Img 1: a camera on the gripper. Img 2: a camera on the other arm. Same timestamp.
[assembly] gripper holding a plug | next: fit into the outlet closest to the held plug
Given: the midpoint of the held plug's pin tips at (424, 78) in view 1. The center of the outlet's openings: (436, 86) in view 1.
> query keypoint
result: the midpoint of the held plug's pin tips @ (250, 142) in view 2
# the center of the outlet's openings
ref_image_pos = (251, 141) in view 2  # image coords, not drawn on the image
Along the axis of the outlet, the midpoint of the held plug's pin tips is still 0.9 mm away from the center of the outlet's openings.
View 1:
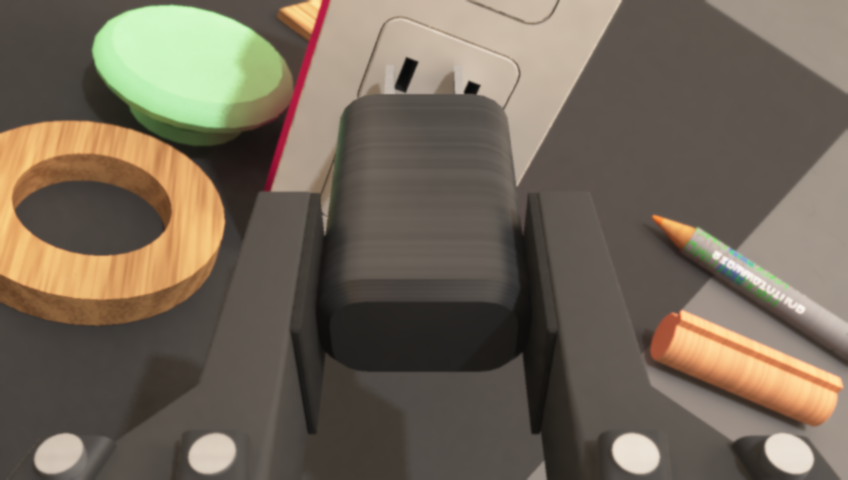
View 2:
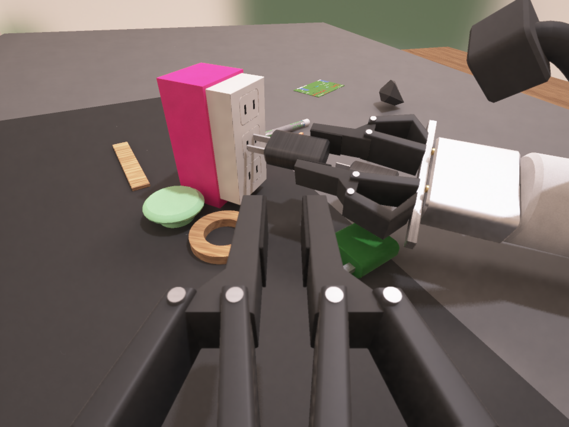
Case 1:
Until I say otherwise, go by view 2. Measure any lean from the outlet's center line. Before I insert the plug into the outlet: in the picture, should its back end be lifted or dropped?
Dropped
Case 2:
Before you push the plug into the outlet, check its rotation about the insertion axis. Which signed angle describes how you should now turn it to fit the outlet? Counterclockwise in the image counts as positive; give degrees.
-20°
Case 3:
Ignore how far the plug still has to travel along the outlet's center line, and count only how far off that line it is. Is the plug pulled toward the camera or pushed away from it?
pulled
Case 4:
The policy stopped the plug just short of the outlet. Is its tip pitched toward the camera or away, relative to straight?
Its tip is pitched toward the camera.
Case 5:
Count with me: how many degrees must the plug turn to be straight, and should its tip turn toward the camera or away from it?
6 degrees, away from the camera.
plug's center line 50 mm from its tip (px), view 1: (424, 264)
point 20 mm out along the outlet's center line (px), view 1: (428, 144)
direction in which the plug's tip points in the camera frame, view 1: [0.00, -0.69, 0.73]
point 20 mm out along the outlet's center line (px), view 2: (272, 147)
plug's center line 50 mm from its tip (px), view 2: (308, 154)
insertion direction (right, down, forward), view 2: [-0.90, -0.29, 0.34]
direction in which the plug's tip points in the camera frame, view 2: [-0.94, -0.25, 0.25]
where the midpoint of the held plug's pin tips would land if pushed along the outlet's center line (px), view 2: (249, 142)
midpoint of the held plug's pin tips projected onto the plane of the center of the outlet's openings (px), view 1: (424, 76)
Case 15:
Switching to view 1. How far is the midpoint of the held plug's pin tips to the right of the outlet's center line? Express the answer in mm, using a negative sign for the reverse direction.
-3
